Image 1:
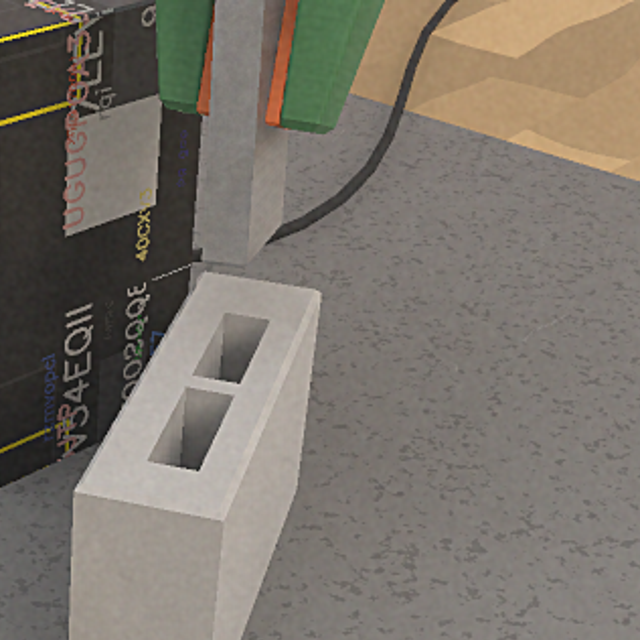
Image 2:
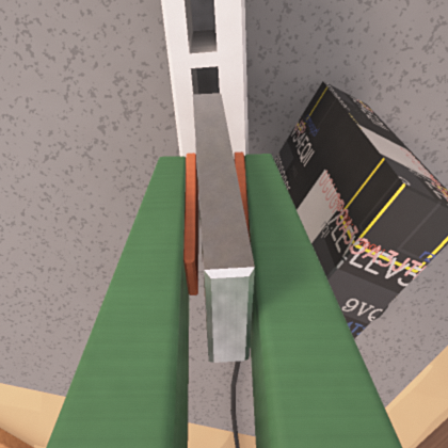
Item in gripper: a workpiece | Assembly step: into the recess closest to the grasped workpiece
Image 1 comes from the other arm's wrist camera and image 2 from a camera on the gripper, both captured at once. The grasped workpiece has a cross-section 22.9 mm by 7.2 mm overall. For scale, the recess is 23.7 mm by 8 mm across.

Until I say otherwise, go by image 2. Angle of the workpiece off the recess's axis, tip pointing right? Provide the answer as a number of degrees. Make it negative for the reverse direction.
-3

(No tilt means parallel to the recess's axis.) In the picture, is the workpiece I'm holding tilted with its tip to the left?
Yes

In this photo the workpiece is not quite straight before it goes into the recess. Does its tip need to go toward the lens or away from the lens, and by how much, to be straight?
Away from the lens, 6°

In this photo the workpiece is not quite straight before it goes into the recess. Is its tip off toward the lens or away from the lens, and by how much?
Toward the lens, 6°

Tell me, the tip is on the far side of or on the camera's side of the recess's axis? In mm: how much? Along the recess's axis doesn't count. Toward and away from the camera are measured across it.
far side, 1.4 mm

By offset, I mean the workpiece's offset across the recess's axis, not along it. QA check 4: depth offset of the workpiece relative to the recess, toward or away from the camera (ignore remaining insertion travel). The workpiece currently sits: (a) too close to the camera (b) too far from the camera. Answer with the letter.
b

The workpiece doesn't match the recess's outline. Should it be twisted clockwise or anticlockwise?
anticlockwise
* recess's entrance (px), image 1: [232, 346]
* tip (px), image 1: [242, 246]
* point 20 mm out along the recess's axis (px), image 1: [243, 234]
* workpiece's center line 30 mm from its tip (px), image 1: [255, 55]
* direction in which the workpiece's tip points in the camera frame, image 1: [-0.02, 0.88, 0.47]
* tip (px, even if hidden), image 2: [208, 133]
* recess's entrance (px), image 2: [207, 108]
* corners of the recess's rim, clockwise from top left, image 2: [190, 68], [218, 66], [222, 143], [197, 145]
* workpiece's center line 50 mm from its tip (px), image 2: [222, 260]
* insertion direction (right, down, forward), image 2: [0.00, -0.57, 0.82]
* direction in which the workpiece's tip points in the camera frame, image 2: [-0.05, -0.65, 0.76]
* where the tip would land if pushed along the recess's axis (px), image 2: [208, 112]
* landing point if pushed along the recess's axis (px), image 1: [233, 343]
